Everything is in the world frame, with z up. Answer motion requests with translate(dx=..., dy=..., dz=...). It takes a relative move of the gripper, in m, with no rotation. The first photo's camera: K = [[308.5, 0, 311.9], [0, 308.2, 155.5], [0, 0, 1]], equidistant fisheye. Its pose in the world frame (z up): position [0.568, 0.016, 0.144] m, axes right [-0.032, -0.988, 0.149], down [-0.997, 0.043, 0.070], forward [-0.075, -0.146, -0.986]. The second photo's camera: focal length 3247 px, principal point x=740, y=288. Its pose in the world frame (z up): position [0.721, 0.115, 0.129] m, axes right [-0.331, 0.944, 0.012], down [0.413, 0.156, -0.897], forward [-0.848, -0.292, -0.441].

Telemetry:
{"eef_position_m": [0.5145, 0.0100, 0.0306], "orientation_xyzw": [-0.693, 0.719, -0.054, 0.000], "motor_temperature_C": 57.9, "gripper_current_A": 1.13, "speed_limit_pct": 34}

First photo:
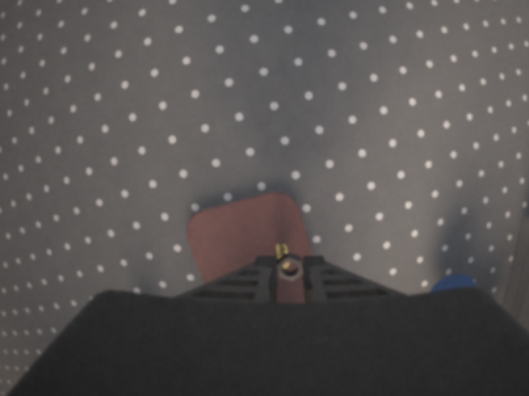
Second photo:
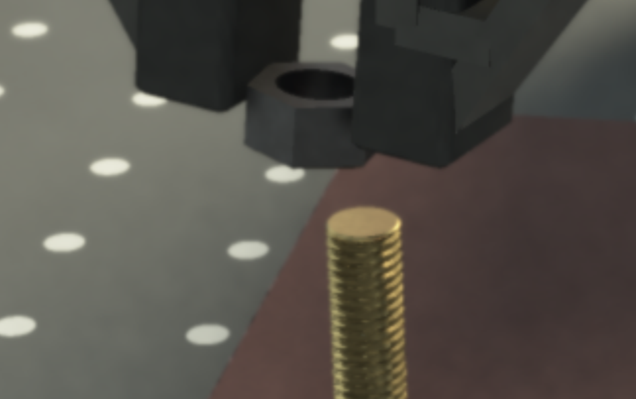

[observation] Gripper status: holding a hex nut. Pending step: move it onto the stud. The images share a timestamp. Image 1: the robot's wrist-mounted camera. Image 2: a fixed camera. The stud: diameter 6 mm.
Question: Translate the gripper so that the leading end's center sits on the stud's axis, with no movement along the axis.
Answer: translate(dx=-0.0026, dy=0.0025, dz=0.0000)
